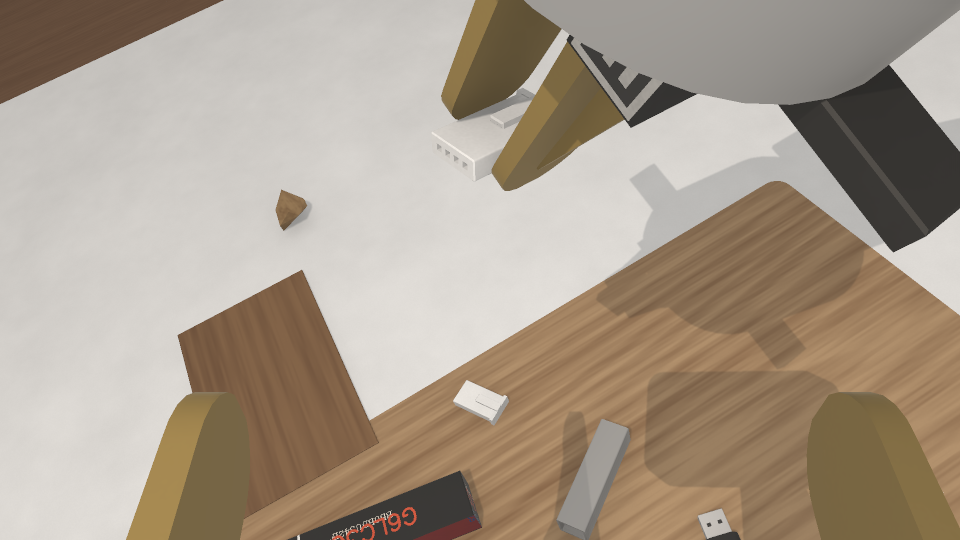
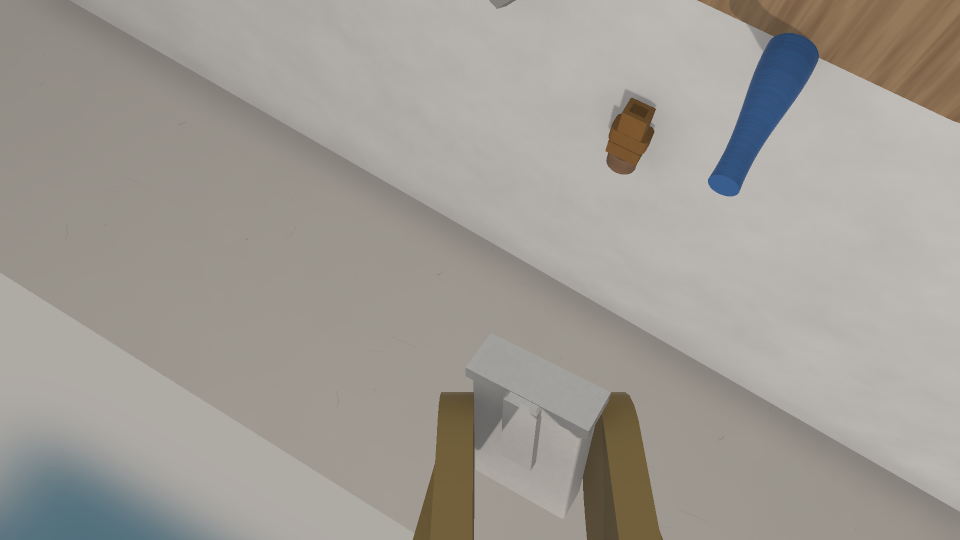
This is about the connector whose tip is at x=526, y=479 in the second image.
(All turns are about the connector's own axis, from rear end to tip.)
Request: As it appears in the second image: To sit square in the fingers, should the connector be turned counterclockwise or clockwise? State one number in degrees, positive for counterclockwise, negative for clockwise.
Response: 31.4
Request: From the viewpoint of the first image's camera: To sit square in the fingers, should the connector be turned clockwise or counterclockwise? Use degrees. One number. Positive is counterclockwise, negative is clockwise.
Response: -31.4
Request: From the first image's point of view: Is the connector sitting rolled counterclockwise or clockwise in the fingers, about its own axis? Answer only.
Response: counterclockwise
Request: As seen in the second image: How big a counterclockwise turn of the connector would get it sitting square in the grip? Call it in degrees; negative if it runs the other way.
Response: 31.4
